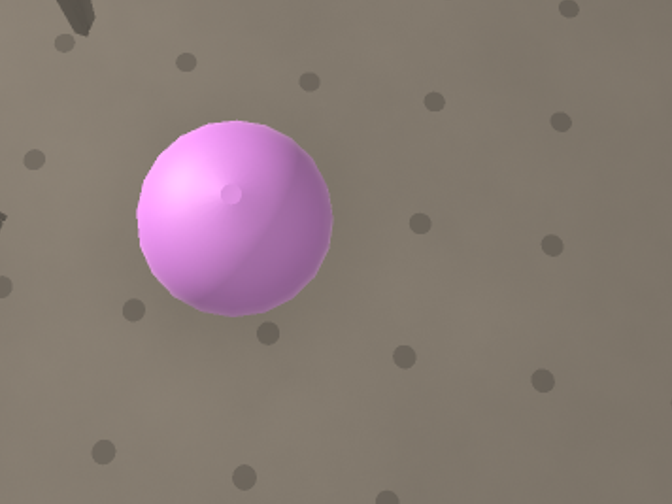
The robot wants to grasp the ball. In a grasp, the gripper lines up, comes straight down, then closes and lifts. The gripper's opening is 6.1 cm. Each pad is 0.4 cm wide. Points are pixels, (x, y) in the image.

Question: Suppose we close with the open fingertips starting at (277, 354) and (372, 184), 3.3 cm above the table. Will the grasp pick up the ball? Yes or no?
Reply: No
